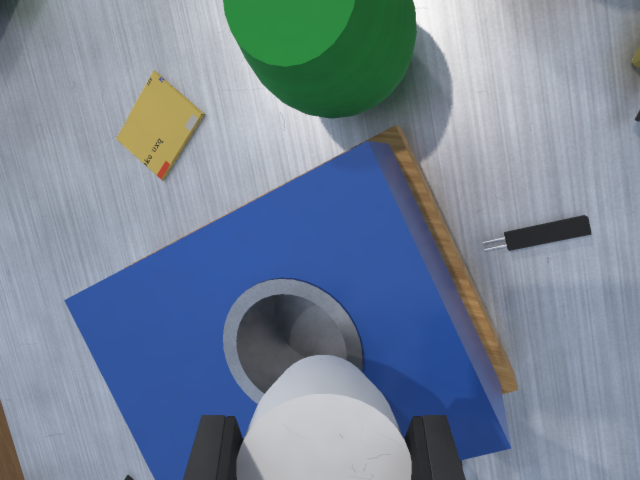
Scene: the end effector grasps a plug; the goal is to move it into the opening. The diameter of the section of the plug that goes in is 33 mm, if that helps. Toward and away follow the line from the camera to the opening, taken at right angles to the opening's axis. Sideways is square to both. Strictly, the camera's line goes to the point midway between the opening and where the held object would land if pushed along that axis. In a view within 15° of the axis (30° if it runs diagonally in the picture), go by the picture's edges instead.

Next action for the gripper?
Tilt the plug's back end 13 degrees to the left and 11 degrees away from the viewer, pivoting on its leading end. Shift the plug 15.3 mm to the left. Then slide it straight in.
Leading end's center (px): (322, 401)
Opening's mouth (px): (289, 350)
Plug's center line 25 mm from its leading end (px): (323, 462)
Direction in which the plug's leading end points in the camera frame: [0.00, -0.15, 0.99]
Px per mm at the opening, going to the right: 3.5
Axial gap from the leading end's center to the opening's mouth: 10.4 mm
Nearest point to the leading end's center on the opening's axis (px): (275, 366)
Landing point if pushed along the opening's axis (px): (333, 382)
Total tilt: 17 degrees
